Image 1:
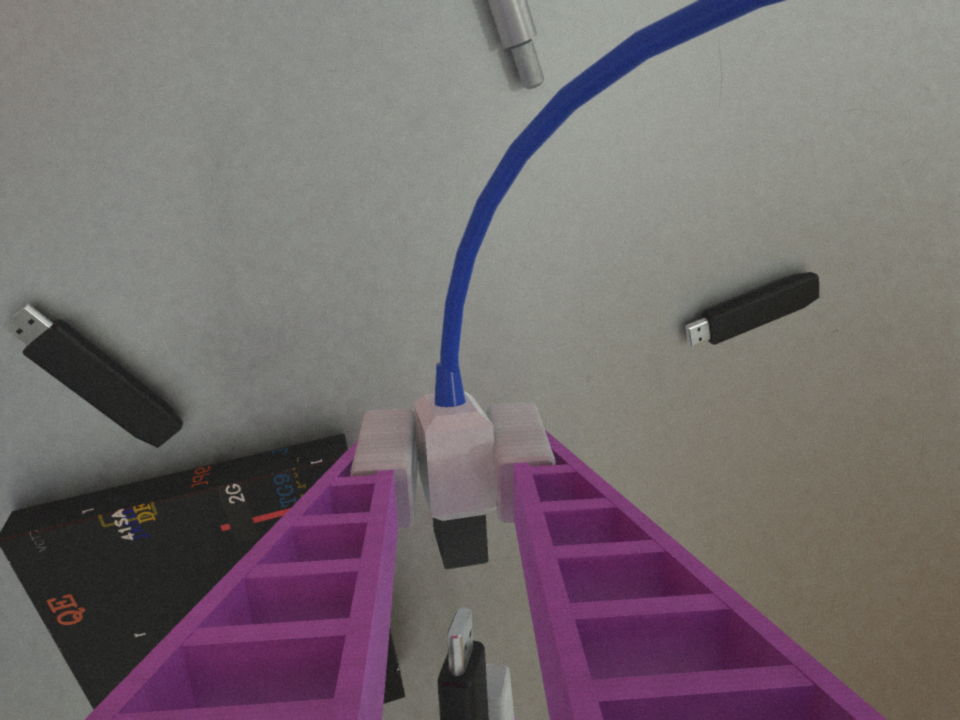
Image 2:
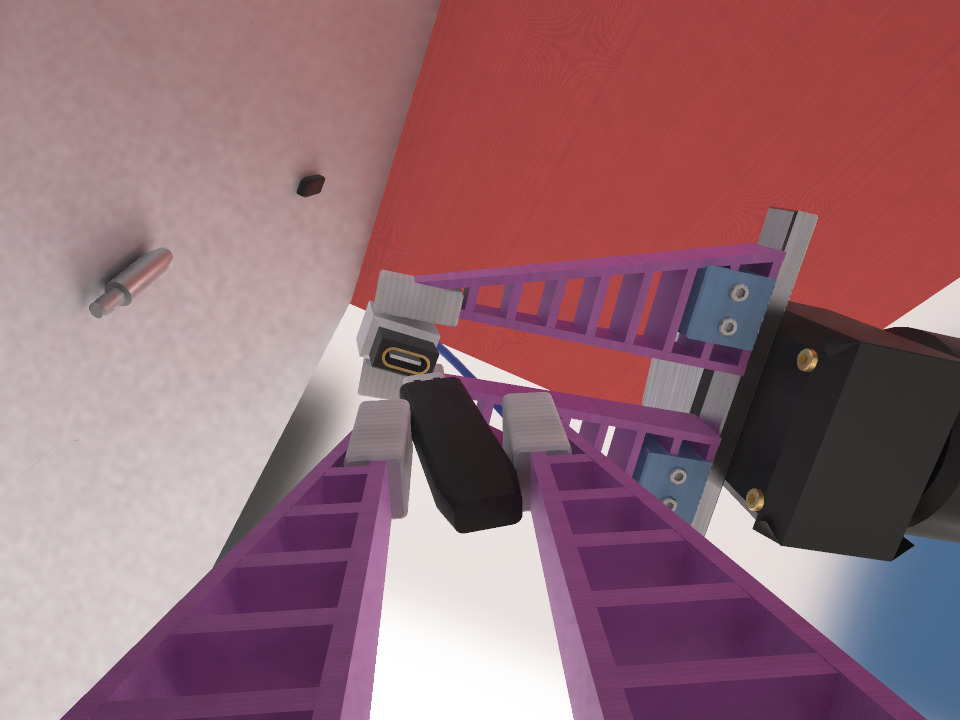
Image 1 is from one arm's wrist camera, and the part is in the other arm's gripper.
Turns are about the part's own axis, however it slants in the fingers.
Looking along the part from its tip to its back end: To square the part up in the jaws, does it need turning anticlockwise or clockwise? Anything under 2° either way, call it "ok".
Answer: ok
